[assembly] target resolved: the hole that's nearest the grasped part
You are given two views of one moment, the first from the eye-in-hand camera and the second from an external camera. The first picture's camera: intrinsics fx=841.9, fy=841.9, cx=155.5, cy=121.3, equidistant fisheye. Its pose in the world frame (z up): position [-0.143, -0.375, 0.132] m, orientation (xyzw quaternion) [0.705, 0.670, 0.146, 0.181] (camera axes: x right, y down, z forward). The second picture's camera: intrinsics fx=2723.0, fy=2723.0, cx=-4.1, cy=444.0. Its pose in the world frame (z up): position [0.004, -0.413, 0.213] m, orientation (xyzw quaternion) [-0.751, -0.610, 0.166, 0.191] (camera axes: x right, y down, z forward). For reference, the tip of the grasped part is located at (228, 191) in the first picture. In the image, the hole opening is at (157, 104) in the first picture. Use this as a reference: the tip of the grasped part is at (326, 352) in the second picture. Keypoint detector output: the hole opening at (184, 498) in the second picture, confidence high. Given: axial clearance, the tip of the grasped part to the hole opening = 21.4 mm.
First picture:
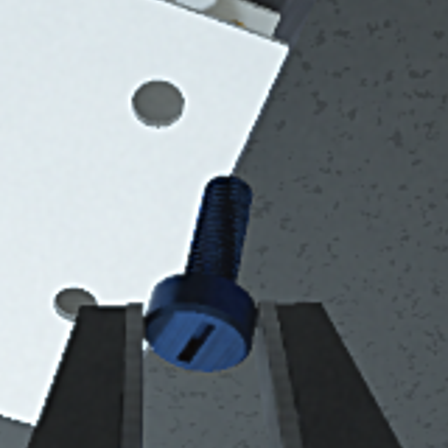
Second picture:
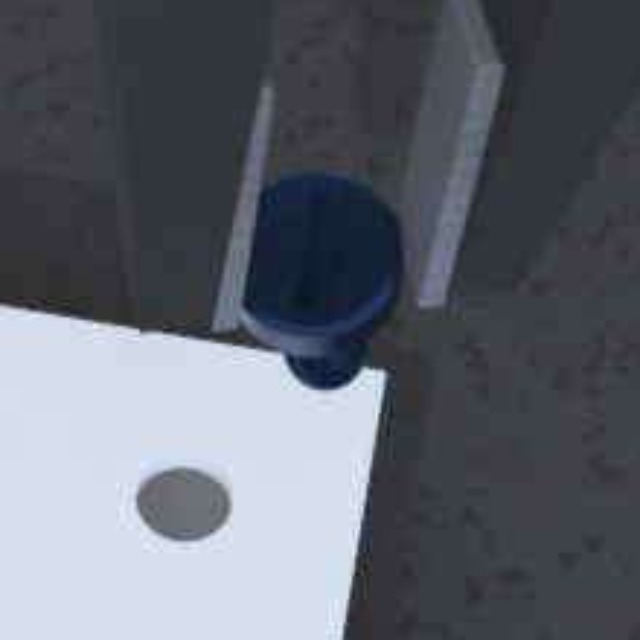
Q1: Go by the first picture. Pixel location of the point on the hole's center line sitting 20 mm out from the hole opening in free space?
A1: (152, 176)
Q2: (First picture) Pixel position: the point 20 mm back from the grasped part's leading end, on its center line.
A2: (199, 324)
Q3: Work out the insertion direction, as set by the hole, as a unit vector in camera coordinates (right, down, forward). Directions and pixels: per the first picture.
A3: [0.04, -0.45, 0.89]
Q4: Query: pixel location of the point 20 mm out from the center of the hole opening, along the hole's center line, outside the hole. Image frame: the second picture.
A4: (196, 367)
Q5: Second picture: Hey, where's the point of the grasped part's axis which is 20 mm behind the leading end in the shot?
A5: (313, 261)
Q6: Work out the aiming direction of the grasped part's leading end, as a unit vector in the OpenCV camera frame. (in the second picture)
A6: [0.16, 0.26, 0.95]
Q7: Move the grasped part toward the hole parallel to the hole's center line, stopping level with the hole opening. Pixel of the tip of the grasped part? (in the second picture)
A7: (301, 495)
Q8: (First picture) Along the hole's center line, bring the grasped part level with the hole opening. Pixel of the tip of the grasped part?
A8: (222, 112)
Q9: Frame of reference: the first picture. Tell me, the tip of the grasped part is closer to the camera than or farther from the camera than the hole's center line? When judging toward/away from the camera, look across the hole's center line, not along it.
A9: Farther
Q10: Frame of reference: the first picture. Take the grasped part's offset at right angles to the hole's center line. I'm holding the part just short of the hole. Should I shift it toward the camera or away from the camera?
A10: I should shift it toward the camera.
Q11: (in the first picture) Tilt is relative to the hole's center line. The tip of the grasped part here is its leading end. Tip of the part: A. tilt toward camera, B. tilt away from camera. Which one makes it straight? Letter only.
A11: B
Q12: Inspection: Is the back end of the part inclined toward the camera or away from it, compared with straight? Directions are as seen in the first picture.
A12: The back end is inclined 13° away from the camera.
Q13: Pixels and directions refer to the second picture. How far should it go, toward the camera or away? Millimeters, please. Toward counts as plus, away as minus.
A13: +1.7 mm
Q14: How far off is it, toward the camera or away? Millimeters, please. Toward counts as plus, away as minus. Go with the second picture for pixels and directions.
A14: -1.7 mm
